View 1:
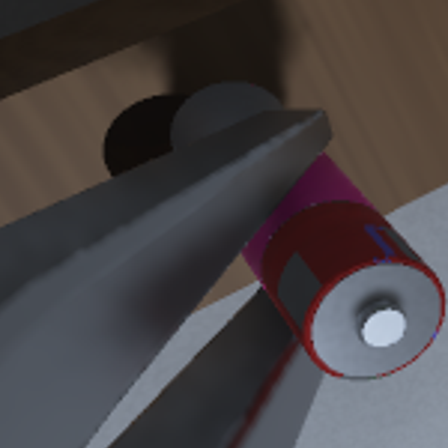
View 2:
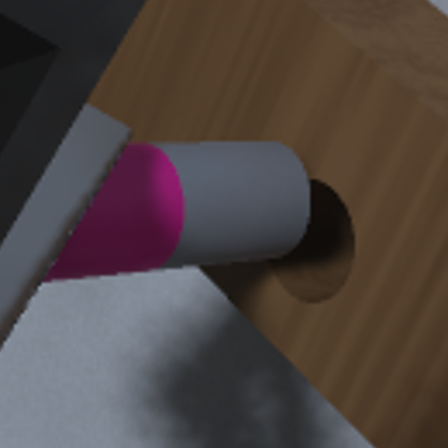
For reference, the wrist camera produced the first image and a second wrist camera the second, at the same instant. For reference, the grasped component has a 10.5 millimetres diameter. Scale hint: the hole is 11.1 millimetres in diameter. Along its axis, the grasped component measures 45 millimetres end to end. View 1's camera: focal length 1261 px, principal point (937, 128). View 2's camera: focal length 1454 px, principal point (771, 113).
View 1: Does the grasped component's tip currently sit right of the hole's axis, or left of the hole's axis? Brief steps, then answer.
Tip at (229, 130), hole at (169, 147)
Gap along the axis ≈ 0.3 mm
Pushed straight in, it lands at (229, 128)
Its miss has a component of 60.8 px right
Scale that way ≈ 11.38 px/mm
Offset = 60.8 / 11.38 = 5.3 mm
So: right
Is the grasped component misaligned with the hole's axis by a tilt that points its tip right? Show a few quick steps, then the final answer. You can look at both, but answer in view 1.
Tip at (229, 130)
30 mm back along its center line: (321, 248)
If it were straight, that would be at (307, 253)
The difference has a component of 15.0 px right
At about 13.28 px/mm, that's 15.0 / 13.28 = 1.1 mm
Its rear end leans asin(1.1 / 30) = 2° that way, so its tip points left
So: no
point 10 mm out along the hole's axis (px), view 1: (189, 185)
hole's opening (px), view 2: (309, 240)
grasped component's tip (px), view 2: (273, 199)
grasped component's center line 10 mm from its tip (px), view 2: (176, 205)
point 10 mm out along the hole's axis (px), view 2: (216, 253)
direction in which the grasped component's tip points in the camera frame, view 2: [0.52, 0.00, 0.86]
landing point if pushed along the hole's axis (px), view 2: (276, 198)
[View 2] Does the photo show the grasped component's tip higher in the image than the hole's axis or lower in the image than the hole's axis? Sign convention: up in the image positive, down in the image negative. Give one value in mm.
4.0
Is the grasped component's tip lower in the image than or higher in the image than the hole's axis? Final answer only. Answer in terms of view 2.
higher
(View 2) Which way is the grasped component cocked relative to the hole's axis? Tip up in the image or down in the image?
down
